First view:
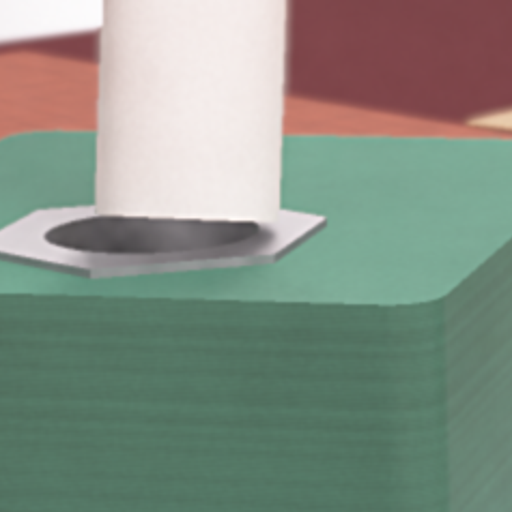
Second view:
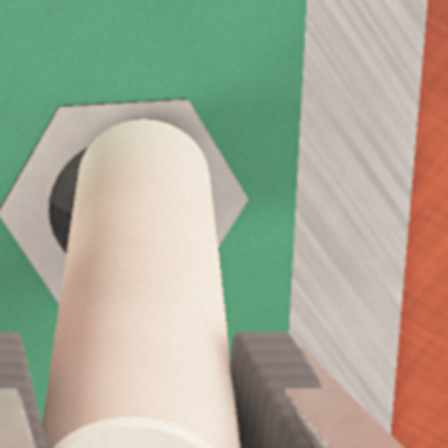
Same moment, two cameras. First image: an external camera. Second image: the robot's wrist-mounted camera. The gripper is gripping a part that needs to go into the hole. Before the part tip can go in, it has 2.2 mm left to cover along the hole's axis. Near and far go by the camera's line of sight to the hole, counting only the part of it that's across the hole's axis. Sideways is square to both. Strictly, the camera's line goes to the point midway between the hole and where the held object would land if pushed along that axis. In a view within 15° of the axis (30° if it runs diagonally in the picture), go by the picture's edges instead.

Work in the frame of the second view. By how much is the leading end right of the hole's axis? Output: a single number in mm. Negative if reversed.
4.7

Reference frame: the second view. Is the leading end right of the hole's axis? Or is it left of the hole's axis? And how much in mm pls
Right, 4.7 mm

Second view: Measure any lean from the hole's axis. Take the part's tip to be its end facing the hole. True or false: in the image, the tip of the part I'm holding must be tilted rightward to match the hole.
False

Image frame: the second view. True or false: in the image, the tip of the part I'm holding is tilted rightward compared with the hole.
True

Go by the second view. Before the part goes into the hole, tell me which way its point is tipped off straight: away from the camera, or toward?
Away

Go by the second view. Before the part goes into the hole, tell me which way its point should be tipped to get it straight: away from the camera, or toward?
Toward

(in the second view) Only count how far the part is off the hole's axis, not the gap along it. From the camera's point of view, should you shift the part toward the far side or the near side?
The far side

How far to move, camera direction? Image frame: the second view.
3.5 mm away from the camera.

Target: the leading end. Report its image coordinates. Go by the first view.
[187, 217]

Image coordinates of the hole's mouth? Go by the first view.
[151, 231]

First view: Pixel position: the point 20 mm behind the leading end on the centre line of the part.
[192, 38]

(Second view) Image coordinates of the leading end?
[143, 180]

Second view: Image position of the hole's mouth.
[123, 206]

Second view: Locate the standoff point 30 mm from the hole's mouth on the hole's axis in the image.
[162, 288]

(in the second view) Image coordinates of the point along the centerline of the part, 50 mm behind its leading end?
[140, 323]

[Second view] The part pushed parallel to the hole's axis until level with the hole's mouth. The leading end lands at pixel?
[140, 175]

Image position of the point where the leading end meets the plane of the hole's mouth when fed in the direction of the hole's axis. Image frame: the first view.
[188, 237]

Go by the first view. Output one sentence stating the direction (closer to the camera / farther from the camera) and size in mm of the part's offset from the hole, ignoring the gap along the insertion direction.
The part is 4.3 mm closer to the camera.

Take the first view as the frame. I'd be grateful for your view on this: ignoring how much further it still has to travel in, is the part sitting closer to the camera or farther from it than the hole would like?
closer
